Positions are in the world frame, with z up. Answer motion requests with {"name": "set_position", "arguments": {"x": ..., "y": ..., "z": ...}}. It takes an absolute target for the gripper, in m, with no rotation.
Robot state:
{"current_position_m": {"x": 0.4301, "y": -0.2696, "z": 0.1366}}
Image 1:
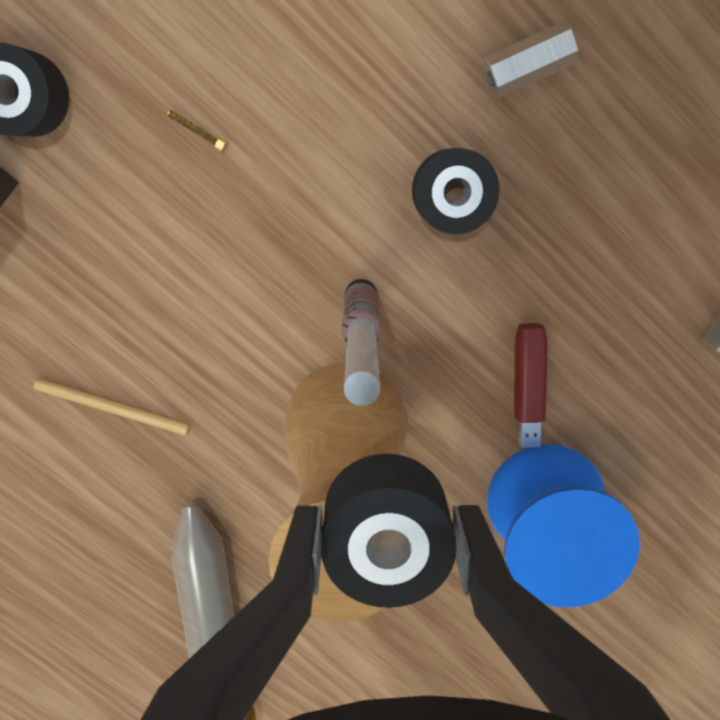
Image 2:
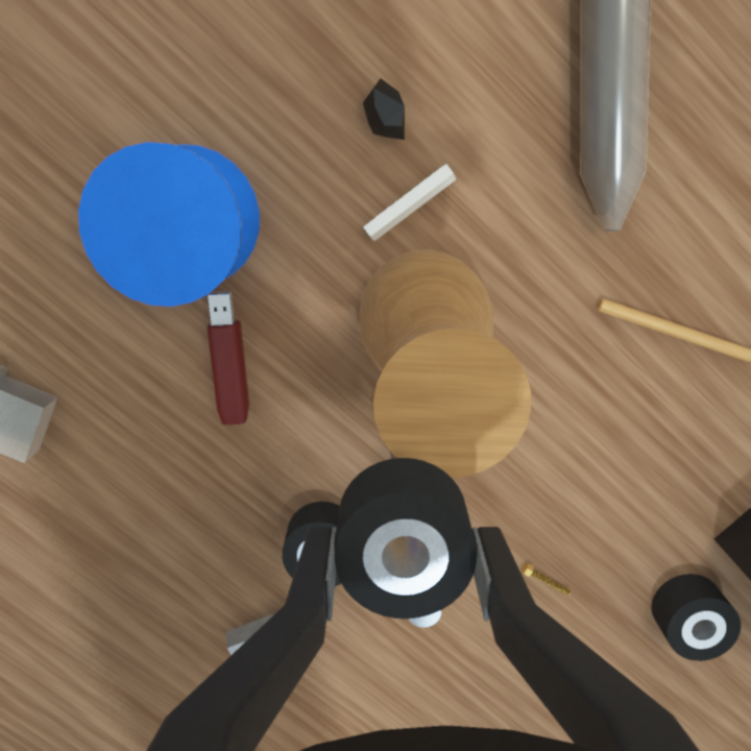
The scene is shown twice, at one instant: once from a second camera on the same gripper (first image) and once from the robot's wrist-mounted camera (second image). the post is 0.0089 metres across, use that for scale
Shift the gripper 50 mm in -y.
{"name": "set_position", "arguments": {"x": 0.4301, "y": -0.3196, "z": 0.1366}}
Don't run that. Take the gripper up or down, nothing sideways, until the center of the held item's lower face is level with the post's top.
{"name": "set_position", "arguments": {"x": 0.4301, "y": -0.2696, "z": 0.1319}}
